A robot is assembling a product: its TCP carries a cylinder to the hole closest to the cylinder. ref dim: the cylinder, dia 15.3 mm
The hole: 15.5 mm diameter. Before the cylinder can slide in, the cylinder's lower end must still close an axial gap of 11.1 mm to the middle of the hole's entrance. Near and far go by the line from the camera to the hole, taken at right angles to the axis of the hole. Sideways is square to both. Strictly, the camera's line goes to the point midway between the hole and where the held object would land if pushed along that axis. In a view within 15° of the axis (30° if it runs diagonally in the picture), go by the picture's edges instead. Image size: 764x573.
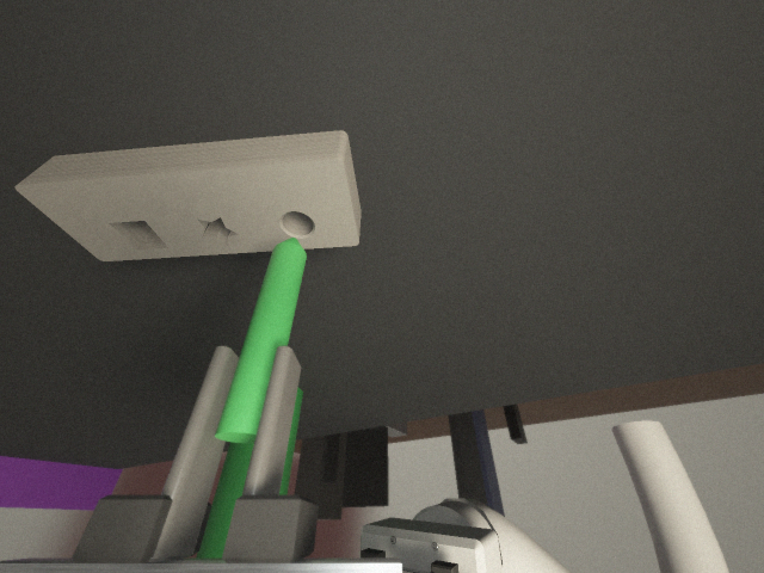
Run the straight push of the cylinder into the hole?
Yes. It's lined up and straight, so push it straight in.

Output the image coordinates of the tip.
(293, 240)

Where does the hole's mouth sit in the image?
(297, 225)

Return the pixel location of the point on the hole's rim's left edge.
(281, 220)

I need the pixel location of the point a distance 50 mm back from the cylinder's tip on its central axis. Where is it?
(269, 331)

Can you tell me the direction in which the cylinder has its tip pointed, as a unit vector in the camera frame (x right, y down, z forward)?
[0.00, -0.79, 0.62]

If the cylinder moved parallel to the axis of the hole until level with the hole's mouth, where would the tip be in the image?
(297, 225)

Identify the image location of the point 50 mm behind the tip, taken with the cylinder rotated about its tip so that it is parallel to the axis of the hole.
(269, 330)
